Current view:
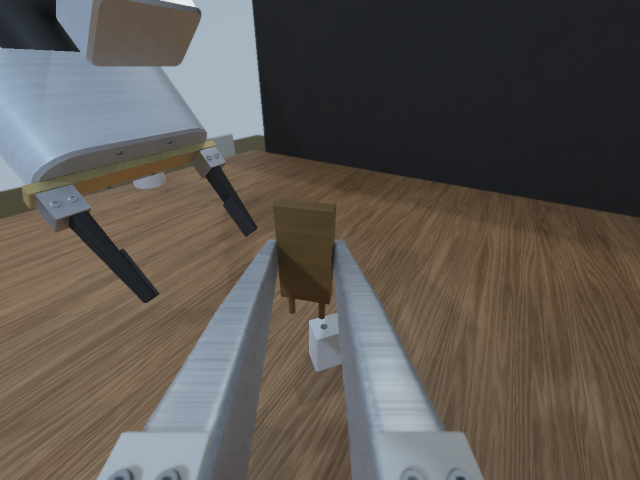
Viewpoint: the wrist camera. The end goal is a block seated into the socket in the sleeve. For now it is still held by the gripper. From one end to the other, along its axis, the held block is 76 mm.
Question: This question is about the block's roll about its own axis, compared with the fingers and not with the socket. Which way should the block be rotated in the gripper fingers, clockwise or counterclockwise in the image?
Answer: Counterclockwise
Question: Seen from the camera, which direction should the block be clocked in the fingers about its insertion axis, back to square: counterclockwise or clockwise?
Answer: counterclockwise
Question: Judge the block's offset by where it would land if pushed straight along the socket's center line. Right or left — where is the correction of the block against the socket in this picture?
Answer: Right
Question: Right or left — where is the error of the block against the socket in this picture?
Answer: Left
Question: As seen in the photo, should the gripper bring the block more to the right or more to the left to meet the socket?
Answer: It should bring it more to the right.
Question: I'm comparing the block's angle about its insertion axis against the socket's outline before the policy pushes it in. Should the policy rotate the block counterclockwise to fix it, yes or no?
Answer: Yes.
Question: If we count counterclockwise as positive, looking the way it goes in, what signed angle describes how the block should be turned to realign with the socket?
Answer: 32.2°
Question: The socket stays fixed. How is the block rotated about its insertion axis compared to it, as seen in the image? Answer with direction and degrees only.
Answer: clockwise 32.2 degrees
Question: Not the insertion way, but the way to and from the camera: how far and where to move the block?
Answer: 8.1 mm farther from the camera
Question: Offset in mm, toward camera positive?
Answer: 8.1 mm
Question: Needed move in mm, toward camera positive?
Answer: -8.1 mm
